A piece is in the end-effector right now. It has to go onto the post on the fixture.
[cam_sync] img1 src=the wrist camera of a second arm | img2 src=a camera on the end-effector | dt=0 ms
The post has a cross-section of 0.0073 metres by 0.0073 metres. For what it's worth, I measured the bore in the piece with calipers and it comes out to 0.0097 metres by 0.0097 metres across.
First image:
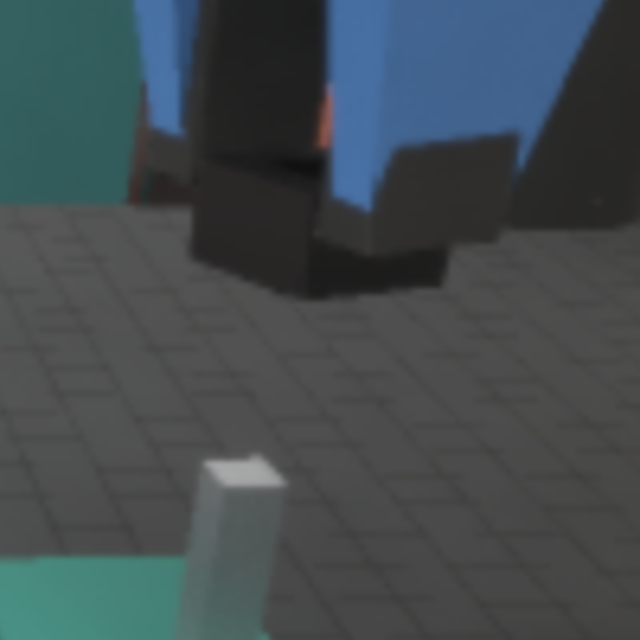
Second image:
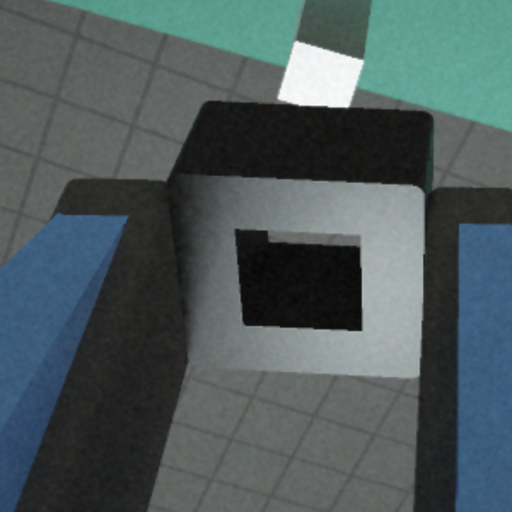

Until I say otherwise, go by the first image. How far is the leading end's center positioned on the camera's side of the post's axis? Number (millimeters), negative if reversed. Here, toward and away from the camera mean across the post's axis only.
0.4

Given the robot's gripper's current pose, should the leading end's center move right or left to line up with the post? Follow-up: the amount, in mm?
Left, 3.4 mm

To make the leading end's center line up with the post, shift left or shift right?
Left

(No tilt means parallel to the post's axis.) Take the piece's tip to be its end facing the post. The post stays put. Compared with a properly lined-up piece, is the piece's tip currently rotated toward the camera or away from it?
The tip is rotated 3° toward the camera.

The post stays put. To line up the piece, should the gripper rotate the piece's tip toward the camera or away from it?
Rotate the tip 3° away from the camera.

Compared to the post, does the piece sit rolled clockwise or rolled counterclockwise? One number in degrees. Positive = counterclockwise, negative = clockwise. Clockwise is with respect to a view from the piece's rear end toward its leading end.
17

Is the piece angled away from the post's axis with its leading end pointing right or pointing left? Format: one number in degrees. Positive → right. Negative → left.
1

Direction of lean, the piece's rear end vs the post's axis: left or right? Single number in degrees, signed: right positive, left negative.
-1
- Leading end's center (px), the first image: (313, 271)
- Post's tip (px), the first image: (244, 472)
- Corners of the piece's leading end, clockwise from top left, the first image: (183, 257), (324, 243), (448, 286), (300, 303)
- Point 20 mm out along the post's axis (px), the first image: (274, 305)
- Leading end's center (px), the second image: (321, 199)
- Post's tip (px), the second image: (320, 80)
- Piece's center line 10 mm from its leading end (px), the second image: (302, 272)
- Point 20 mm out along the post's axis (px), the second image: (298, 191)
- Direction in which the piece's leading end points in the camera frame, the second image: [0.04, -0.52, 0.86]
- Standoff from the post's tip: 24.3 mm
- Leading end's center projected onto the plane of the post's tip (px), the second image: (344, 62)
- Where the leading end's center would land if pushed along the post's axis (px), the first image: (275, 478)
